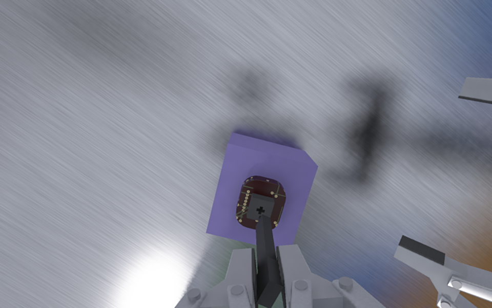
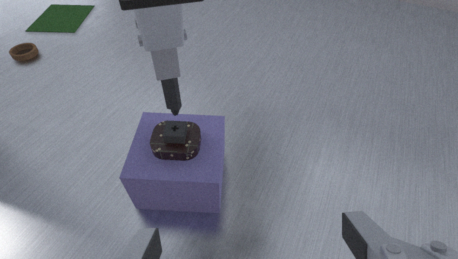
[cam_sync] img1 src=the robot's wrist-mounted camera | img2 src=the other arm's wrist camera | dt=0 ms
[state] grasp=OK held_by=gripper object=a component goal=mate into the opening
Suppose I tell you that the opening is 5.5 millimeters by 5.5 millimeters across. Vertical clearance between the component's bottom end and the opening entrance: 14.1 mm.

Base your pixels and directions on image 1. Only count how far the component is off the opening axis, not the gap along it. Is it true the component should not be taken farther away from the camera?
No
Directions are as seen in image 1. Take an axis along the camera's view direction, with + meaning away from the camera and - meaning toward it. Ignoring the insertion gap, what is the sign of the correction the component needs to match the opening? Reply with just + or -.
+
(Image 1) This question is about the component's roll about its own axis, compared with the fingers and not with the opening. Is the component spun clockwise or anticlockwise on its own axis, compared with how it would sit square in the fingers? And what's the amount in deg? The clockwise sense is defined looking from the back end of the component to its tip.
Unclear from this view: probably between 55° clockwise and 23° clockwise. A closer look or another angle would help.
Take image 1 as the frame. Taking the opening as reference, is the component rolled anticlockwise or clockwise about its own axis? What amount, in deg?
Hard to tell from this view: probably between 26° clockwise and 6° anticlockwise. I'd look again from closer, or from another side.
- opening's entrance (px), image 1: (260, 210)
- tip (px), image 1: (262, 216)
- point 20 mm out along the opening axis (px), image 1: (261, 225)
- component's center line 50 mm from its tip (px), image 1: (267, 269)
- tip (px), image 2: (175, 114)
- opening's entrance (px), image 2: (174, 128)
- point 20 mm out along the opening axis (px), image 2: (170, 108)
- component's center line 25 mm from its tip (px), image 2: (170, 85)
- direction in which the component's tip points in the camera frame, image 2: [-0.02, 0.66, 0.75]
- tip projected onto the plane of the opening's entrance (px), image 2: (178, 128)
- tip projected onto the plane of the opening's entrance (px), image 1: (261, 207)
